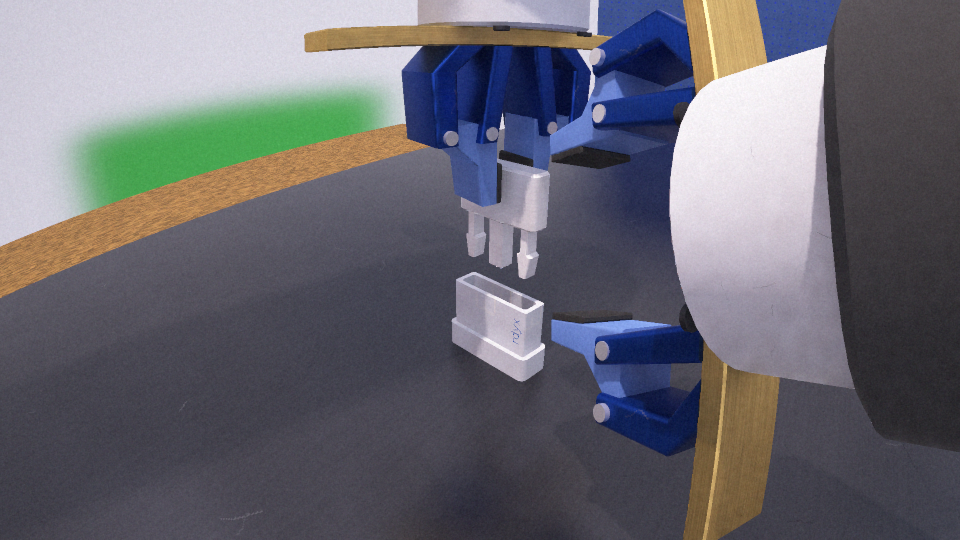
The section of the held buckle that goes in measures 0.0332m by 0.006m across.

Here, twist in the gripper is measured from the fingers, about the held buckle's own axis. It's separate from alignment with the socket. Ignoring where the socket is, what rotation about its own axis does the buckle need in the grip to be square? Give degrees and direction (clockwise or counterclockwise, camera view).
10° clockwise

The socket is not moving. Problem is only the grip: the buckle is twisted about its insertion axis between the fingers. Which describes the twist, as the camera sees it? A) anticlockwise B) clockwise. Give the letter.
A

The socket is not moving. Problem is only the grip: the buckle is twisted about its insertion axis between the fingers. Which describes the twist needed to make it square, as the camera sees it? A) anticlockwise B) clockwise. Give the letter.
B
